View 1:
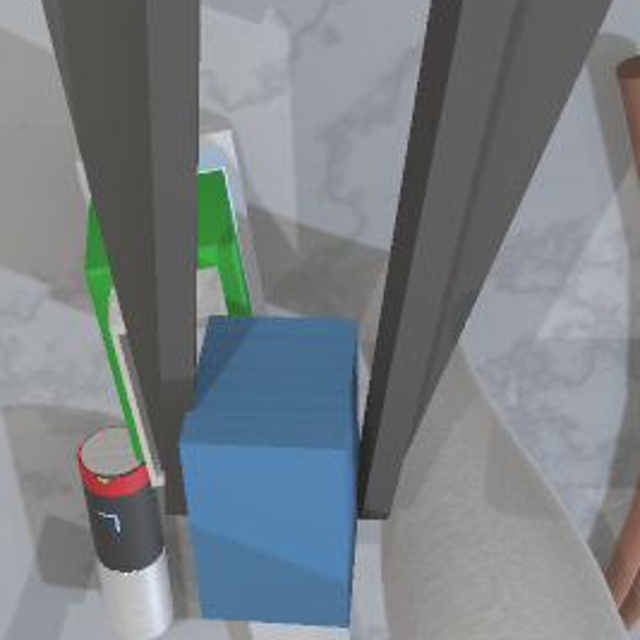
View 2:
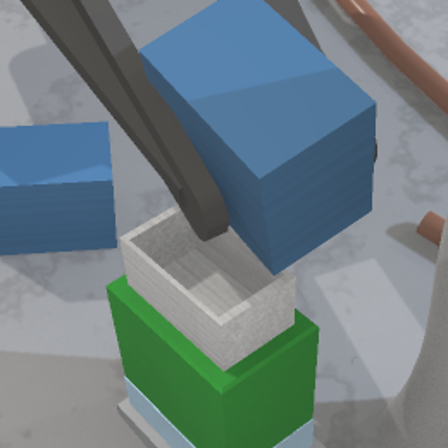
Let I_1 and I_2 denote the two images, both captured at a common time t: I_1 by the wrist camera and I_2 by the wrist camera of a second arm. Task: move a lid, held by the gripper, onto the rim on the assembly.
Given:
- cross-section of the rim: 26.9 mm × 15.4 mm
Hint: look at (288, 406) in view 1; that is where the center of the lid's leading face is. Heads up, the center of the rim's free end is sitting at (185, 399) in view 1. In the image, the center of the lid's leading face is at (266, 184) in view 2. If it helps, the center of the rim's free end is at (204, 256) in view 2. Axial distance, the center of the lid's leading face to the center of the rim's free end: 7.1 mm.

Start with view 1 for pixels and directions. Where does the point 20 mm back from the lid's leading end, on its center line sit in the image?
(271, 515)

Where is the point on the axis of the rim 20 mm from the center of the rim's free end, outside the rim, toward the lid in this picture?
(191, 484)

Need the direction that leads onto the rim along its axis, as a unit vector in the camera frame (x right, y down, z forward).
[-0.04, -0.51, 0.86]

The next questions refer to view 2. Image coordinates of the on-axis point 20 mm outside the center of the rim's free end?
(196, 155)

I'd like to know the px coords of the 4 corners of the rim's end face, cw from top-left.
(119, 237), (190, 196), (296, 276), (221, 326)

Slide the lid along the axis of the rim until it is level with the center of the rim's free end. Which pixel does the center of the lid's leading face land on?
(266, 217)

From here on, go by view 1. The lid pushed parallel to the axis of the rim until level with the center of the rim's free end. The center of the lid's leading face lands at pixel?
(283, 378)

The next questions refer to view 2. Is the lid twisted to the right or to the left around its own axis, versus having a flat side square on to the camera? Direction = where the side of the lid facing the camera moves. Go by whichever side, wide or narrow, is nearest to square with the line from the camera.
Right

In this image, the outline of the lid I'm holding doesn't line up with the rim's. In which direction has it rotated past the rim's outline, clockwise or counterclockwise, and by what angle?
Clockwise, 7°.

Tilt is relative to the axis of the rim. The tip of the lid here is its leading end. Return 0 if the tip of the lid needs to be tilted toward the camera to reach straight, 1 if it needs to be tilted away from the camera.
0

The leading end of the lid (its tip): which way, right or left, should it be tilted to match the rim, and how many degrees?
Left, 6°

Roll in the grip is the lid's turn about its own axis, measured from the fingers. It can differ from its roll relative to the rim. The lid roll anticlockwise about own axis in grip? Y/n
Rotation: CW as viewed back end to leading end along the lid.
Yes

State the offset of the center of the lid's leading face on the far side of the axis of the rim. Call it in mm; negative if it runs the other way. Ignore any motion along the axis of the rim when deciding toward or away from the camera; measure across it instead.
8.7

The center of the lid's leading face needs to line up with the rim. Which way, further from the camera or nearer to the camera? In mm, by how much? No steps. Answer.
Nearer, 8.7 mm
